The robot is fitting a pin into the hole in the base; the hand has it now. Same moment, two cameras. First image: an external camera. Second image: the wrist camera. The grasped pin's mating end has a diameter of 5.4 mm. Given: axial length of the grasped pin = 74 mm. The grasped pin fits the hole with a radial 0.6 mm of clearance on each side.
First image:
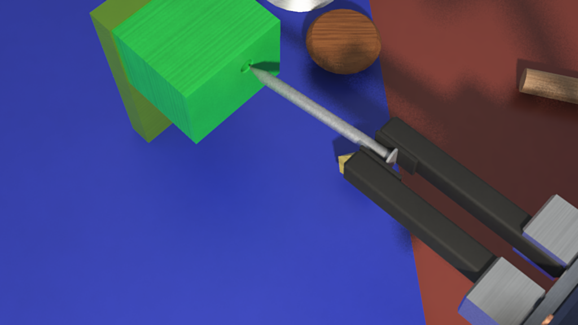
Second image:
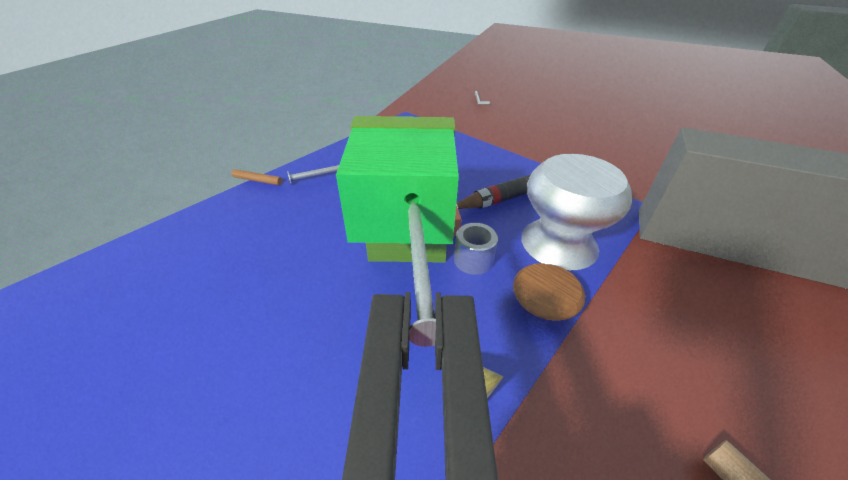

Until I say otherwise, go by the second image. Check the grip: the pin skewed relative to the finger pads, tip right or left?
Left

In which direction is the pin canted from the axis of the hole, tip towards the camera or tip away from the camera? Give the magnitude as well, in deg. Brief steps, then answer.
If it were straight, the pin would be seen about 36° from end-on
It's seen about 32° from end-on
Its back end leans 36 - 32 = 4° towards the camera, so its tip points away from the camera
Answer: Away, 4°

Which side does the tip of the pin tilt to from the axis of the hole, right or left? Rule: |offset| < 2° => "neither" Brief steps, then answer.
Tip at [413, 201]
50 mm back along its center line: [421, 277]
If it were straight, that would be at [408, 285]
The difference has a component of 12.2 px right
At about 2.86 px/mm, that's 12.2 / 2.86 = 4.3 mm
Its back end leans asin(4.3 / 50) = 5° that way, so its tip points left
Answer: Left

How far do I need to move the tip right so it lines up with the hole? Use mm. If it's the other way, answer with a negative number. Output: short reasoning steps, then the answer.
Tip at [413, 201], hole at [412, 199]
Gap along the axis ≈ 1.4 mm
Pushed straight in, it lands at [413, 200]
Its miss has a component of 0.9 px right
Scale that way ≈ 2.19 px/mm
Offset = 0.9 / 2.19 = 0.4 mm
Answer: -0.4

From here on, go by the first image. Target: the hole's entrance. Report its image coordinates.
[247, 66]

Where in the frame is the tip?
[249, 67]

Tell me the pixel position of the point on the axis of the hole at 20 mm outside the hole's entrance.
[280, 94]

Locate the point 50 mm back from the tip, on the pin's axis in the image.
[343, 128]

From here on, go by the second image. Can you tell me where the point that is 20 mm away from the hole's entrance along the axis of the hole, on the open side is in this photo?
[410, 228]

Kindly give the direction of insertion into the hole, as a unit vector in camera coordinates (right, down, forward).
[0.01, -0.67, 0.74]

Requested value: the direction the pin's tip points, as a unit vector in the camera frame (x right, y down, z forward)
[-0.08, -0.61, 0.79]

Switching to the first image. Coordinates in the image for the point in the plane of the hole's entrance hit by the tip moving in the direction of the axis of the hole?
[247, 65]
